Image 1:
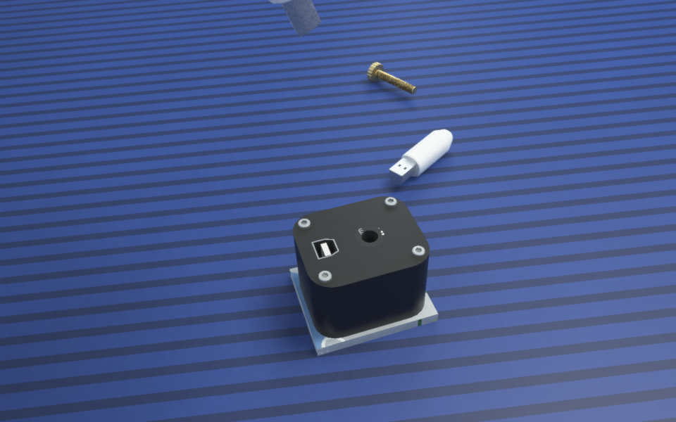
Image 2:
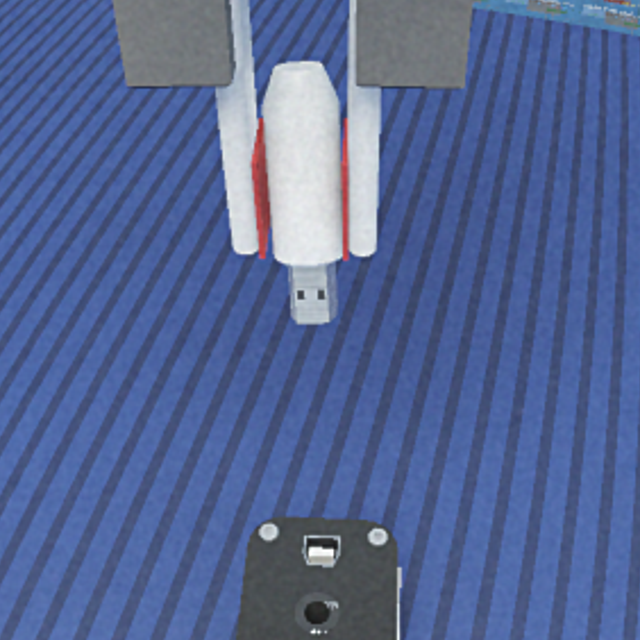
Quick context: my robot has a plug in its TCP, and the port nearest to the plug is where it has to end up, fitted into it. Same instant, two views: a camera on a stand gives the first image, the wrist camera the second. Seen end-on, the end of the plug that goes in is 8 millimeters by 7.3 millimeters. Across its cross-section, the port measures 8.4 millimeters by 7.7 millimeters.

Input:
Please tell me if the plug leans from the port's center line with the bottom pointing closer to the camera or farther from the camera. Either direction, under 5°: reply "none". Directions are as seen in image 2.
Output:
Closer
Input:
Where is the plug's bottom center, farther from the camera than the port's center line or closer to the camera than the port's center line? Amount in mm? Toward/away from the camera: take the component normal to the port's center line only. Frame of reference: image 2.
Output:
0.2 mm closer
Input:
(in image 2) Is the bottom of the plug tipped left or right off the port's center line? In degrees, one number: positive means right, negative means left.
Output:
1
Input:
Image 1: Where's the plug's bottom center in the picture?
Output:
[306, 24]
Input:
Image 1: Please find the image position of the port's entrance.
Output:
[325, 247]
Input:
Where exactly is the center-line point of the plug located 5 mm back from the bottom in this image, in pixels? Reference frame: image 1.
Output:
[299, 9]
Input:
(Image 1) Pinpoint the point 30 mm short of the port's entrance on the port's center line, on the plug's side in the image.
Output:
[320, 189]
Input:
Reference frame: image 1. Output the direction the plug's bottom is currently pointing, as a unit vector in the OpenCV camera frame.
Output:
[0.34, 0.55, 0.76]
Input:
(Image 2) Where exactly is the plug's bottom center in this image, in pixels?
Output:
[314, 314]
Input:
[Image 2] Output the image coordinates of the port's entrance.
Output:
[321, 550]
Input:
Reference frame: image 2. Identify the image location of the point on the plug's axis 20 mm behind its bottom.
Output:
[307, 208]
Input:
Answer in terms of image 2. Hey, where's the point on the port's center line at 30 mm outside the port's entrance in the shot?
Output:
[317, 491]
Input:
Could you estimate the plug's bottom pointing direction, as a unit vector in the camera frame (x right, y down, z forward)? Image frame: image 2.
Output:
[0.04, 0.89, 0.46]
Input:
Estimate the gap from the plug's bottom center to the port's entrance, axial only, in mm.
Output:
90.4
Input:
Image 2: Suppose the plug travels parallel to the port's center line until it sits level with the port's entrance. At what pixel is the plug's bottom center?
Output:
[325, 551]
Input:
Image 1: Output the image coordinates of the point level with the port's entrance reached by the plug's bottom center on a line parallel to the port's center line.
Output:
[325, 245]
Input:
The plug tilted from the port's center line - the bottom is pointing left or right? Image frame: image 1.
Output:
Right
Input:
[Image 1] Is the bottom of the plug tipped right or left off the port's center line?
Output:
Right
